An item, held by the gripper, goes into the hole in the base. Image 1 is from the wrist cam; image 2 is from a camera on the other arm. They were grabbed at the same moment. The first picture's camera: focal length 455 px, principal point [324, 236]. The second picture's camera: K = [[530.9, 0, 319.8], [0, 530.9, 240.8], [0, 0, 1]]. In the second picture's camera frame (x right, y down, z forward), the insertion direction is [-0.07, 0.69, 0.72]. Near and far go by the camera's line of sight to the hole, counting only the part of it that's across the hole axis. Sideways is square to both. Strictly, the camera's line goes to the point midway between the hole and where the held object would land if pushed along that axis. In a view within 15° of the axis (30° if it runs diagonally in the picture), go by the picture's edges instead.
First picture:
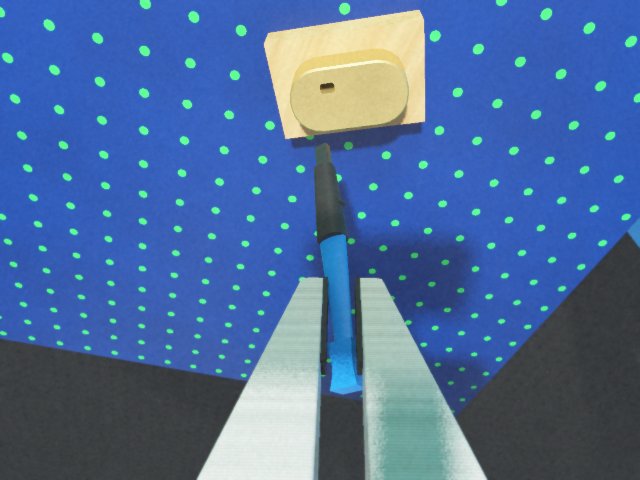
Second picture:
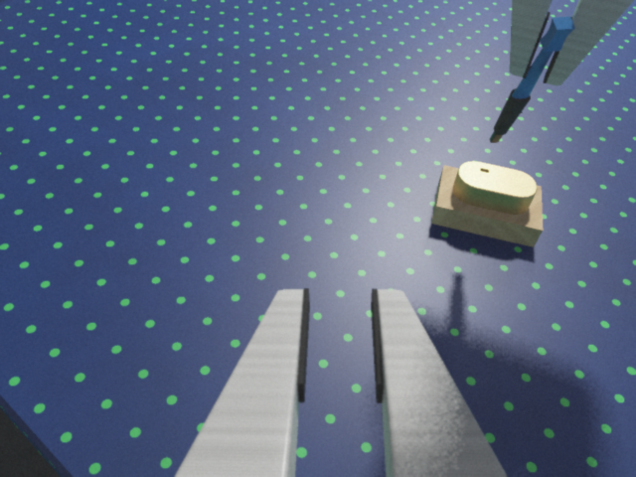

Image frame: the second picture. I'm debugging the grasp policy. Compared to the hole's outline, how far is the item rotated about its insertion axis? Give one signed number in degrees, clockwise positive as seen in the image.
-24°
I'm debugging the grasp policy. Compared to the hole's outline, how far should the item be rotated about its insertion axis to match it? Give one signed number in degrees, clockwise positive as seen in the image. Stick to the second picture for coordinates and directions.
24°
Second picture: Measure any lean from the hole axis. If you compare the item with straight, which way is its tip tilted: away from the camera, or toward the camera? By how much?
Away from the camera, 19 degrees
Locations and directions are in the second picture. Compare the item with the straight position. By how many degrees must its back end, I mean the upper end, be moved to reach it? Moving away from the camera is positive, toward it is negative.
+19°
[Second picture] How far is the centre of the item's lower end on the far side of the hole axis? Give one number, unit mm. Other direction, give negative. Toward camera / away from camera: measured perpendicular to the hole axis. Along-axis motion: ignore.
-8.9
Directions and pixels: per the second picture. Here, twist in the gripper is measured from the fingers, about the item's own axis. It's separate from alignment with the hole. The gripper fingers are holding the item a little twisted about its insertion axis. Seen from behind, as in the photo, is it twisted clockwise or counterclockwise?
Counterclockwise
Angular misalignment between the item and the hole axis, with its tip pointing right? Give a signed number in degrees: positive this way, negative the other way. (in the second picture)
-7
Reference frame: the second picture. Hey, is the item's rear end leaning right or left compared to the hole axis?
Right
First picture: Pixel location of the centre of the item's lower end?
[322, 147]
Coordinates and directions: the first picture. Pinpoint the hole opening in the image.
[327, 88]
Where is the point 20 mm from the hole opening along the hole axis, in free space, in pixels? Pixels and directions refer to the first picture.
[325, 114]
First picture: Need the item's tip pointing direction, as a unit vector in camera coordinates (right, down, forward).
[-0.09, -0.85, 0.51]
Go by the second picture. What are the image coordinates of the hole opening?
[484, 170]
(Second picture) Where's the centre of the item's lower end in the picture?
[493, 140]
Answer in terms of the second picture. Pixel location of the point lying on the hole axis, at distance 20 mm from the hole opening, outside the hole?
[496, 139]
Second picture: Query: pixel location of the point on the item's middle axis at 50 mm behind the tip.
[536, 68]
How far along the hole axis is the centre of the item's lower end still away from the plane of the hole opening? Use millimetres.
24.3 mm
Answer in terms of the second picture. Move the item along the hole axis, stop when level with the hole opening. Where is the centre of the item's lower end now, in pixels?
[479, 179]
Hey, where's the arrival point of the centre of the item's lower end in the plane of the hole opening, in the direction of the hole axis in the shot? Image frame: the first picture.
[324, 112]
